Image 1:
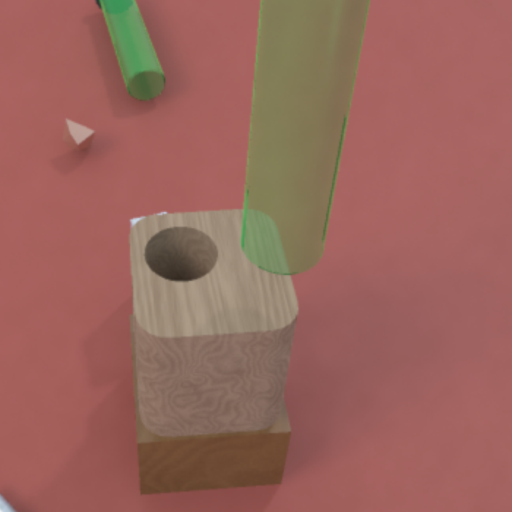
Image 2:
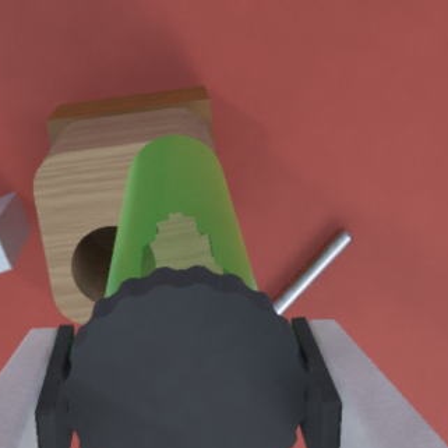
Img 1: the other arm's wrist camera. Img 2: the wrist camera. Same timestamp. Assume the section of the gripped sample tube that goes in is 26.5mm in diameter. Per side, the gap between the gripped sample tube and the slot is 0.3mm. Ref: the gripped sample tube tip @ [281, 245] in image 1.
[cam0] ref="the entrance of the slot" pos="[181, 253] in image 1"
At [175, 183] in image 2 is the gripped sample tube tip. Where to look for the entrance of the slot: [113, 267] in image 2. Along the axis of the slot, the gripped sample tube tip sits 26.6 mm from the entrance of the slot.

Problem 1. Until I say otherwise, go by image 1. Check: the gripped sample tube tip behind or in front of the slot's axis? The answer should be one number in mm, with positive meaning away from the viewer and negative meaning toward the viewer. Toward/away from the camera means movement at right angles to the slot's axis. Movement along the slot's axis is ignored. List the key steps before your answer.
Image 1: leading end at [281, 245], slot at [181, 253]
Image 2: leading end at [175, 183], slot at [113, 267]
Let g be the gap along the axis, d the offset away from image 1's camera, and s the offset to the right in image 1
s ≈ 34.1 mm
In image 1 it looks 3.1 mm out along the axis: 0.67 g + 0.74 d - 0.07 s = 3.1
In image 2 it looks 13.0 mm across the axis (right is positive): -0.99 d - 0.11 s = 13.0
Solving: g = 26.9 mm, d = -16.9 mm
Answer: -16.9
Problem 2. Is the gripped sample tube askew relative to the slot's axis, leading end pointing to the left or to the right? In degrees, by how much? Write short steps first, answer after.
Leading end at [281, 245]
50 mm back along its center line: [297, 124]
If it were straight, that would be at [297, 124]
The difference has a component of 0.1 px to the left
At about 3.6 px/mm, that's 0.1 / 3.6 = 0.0 mm
Its back end leans asin(0.0 / 50) = 0° that way
Answer: 0°
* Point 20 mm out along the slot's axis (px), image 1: [181, 214]
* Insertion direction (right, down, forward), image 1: [0.02, 0.76, 0.64]
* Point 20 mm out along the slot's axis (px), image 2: [110, 288]
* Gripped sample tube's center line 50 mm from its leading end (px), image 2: [178, 232]
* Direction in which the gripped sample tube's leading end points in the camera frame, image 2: [0.00, -0.39, 0.92]
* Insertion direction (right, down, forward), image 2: [-0.01, -0.39, 0.92]
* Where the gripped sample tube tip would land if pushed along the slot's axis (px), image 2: [174, 163]
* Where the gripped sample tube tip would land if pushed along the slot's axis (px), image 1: [274, 297]
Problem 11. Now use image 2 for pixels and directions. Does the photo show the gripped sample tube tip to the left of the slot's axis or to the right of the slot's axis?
Right
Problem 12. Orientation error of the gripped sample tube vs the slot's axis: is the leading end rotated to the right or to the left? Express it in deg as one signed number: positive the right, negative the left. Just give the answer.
0
